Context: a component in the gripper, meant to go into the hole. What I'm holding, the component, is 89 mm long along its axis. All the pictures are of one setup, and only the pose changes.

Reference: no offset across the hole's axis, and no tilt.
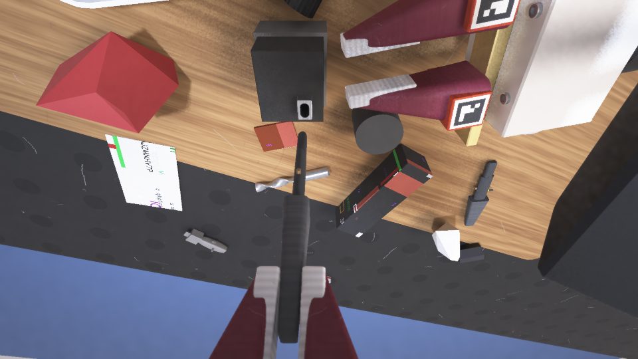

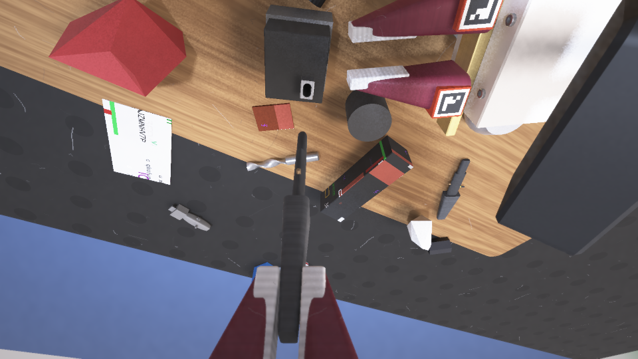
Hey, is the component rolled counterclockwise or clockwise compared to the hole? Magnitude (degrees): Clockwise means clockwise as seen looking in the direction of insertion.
Counterclockwise, 6 degrees
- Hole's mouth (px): [307, 90]
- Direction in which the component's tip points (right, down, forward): [0.00, -0.69, 0.73]

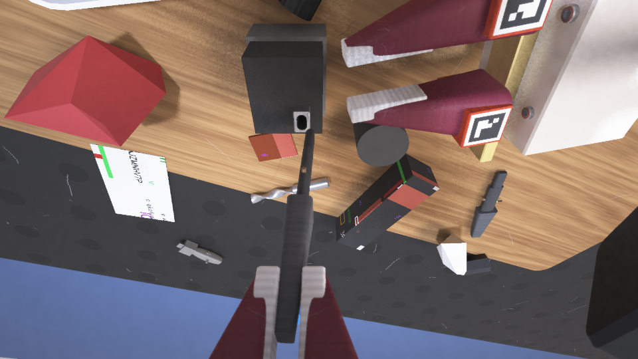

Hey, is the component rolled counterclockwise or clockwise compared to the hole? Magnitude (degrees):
0 degrees
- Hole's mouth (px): [301, 122]
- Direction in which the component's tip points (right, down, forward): [0.05, -0.70, 0.71]

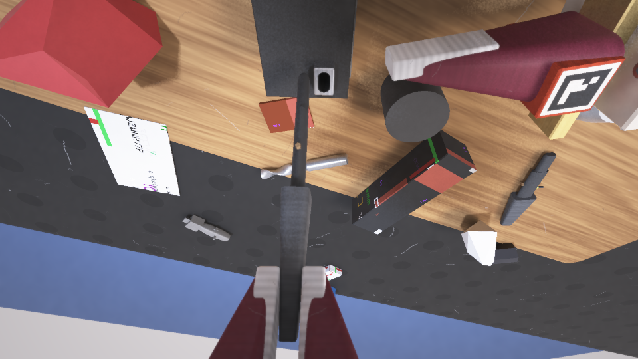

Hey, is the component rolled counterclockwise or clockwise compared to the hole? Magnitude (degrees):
0 degrees
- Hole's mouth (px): [323, 82]
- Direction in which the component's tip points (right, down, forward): [0.03, -0.94, 0.34]
